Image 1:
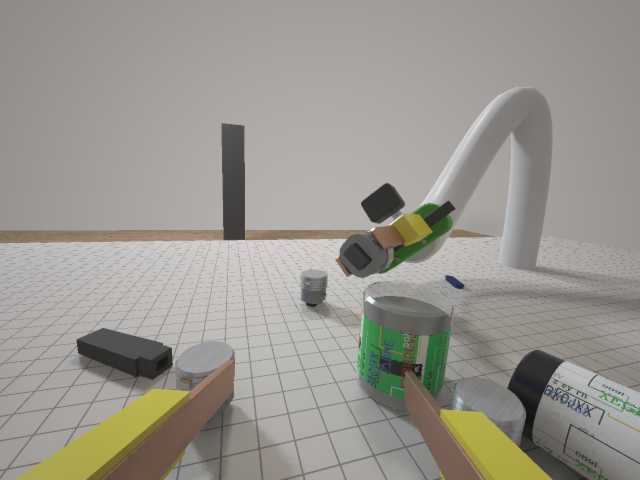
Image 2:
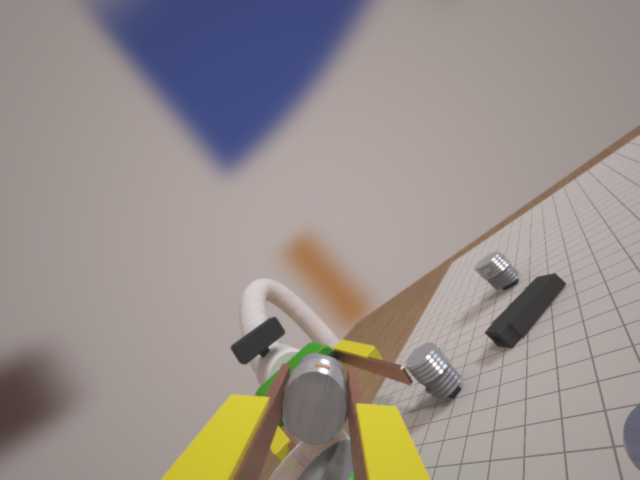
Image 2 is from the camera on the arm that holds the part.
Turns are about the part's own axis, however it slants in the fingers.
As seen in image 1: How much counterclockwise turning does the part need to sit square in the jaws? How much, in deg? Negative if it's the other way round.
-10
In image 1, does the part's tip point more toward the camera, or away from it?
Toward
